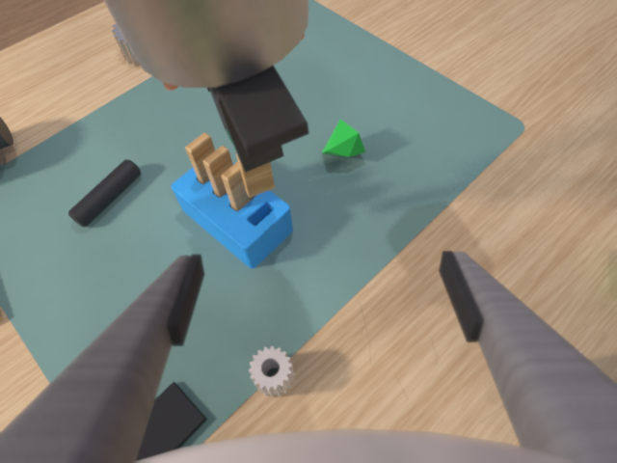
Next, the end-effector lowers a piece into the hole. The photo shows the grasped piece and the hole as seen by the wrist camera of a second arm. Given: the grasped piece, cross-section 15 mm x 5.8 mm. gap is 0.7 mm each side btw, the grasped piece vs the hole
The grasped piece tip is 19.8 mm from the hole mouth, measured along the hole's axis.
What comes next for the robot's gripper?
Turn the piece 24° counterclockwise, as seen from its top. Shift the piece 2.7 mm left and 1.9 mm closer to the camera. Then slide it straight in.

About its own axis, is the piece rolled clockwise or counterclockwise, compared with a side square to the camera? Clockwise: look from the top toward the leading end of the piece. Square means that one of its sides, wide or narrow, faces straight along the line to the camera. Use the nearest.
counterclockwise
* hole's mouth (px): (261, 213)
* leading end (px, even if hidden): (260, 189)
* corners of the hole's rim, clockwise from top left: (246, 219), (266, 201), (275, 207), (255, 226)
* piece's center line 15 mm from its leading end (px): (256, 172)
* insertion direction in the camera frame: [0.04, 0.50, 0.86]
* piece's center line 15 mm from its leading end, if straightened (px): (256, 172)
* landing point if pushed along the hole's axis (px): (264, 209)
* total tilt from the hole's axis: 0°
